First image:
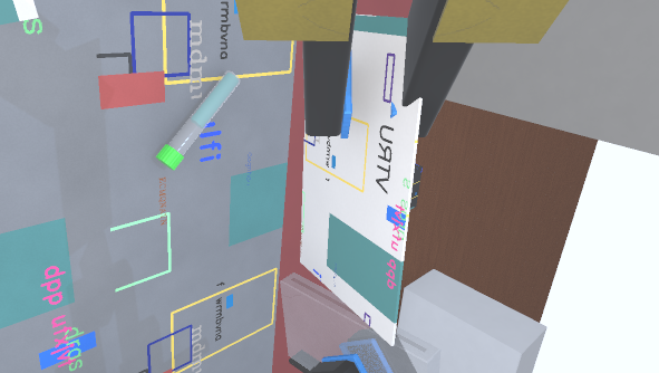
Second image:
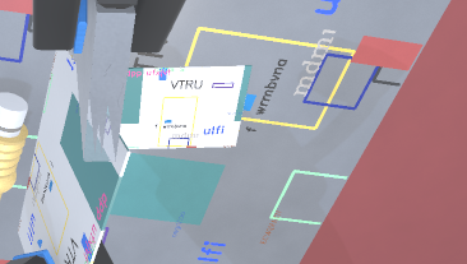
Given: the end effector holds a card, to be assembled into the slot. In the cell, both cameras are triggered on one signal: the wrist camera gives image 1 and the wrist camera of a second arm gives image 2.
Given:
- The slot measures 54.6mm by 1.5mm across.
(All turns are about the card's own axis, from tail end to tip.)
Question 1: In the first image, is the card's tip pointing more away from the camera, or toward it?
away

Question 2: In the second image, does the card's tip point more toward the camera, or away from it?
toward

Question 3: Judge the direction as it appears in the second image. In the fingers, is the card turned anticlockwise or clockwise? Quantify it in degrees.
clockwise, 30 degrees
